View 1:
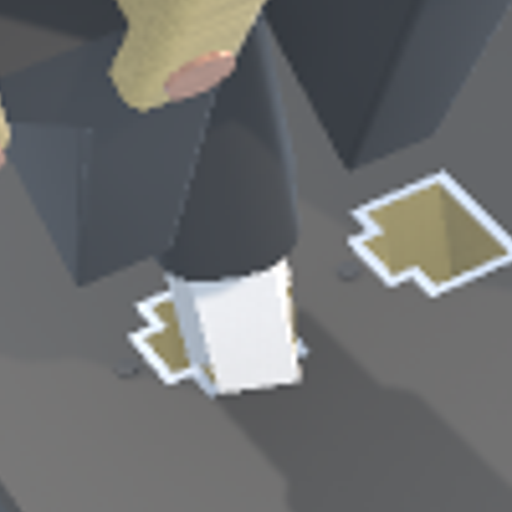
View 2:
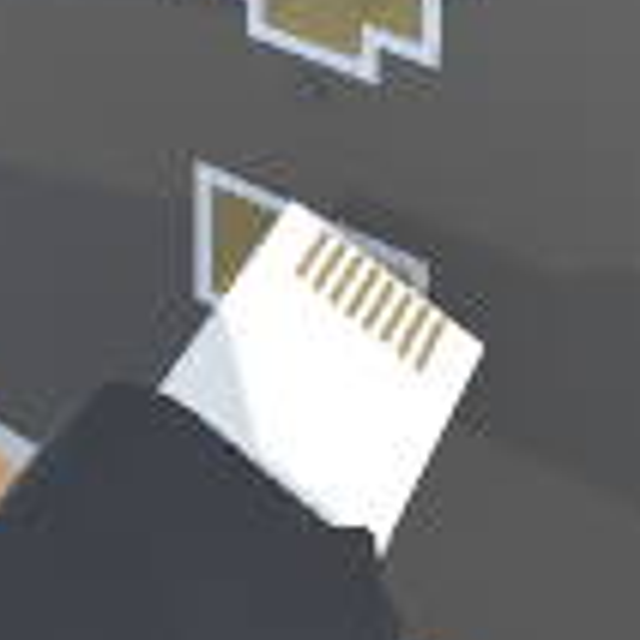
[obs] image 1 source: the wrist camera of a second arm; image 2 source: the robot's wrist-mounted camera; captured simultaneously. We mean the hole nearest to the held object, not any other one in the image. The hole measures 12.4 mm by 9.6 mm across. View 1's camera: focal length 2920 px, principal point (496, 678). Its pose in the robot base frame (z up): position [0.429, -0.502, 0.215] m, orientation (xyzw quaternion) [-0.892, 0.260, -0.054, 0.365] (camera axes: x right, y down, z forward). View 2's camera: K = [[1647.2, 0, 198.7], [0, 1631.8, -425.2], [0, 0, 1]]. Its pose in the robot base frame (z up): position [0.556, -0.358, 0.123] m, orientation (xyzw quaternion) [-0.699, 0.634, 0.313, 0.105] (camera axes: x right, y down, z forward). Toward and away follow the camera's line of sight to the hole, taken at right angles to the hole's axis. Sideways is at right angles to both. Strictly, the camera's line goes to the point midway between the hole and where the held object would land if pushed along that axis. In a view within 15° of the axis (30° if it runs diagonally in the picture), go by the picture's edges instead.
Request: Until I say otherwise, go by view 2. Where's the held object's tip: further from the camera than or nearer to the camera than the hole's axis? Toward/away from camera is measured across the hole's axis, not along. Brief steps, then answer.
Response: View 2: tip at (363, 304), hole at (305, 281)
View 1: tip at (255, 338), hole at (220, 328)
Let g be the gap along the axis, d the offset away from view 2's camera, and s the offset to the right in view 2
s ≈ 2.9 mm
In view 2 it looks -1.3 mm out along the axis: 0.76 g + 0.65 d - 0.01 s = -1.3
In view 1 it looks 2.7 mm across the axis (right is positive): -0.99 d - 0.17 s = 2.7
Solving: g = 1.1 mm, d = -3.2 mm
Answer: nearer
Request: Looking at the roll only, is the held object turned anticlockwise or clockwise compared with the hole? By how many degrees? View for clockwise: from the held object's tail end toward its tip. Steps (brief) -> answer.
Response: Across its tip, its midline runs from (272, 233) to (458, 377)
Matched to the hole, that would run from (264, 265) to (469, 344)
So it's rolled about 25° clockwise
Answer: 25 degrees clockwise
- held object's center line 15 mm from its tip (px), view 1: (224, 206)
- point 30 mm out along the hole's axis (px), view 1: (157, 25)
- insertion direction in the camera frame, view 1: [0.09, 0.68, 0.73]
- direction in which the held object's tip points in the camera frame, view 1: [0.10, 0.59, 0.80]
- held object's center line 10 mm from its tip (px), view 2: (276, 448)
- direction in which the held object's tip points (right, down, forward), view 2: [0.49, -0.32, 0.81]
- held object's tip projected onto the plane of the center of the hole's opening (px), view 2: (373, 291)
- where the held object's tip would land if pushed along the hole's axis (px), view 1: (257, 348)
